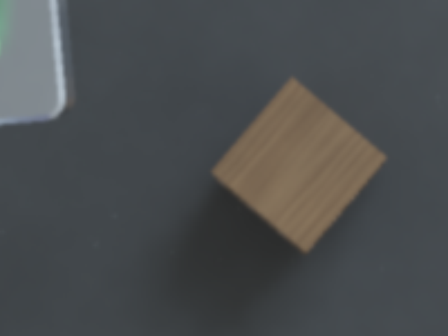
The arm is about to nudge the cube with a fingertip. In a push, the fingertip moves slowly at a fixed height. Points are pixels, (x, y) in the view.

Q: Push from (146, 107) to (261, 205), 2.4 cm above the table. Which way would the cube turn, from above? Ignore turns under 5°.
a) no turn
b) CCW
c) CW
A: b
